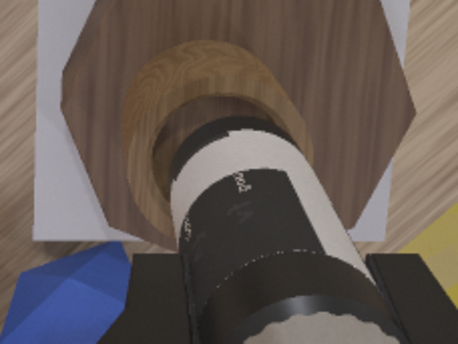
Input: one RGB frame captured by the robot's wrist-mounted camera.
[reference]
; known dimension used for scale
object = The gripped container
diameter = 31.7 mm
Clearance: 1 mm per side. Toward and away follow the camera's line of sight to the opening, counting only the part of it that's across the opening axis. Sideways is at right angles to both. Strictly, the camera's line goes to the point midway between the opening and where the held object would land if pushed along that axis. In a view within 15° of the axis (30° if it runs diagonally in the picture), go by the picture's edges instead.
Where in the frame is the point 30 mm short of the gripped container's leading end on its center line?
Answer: (275, 285)

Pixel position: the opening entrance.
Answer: (220, 164)

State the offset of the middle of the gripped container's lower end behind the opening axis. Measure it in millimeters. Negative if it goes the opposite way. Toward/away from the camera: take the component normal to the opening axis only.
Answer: -3.7

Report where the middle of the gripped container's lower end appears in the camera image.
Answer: (235, 175)

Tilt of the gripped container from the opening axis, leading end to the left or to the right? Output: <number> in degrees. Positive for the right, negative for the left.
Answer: 2

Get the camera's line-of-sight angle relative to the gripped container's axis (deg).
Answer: 37°

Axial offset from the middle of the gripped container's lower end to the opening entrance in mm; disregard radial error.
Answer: 10.3 mm

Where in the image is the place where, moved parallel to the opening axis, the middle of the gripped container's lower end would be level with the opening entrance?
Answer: (224, 148)

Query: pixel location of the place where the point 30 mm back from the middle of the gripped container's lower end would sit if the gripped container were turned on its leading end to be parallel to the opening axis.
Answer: (280, 285)
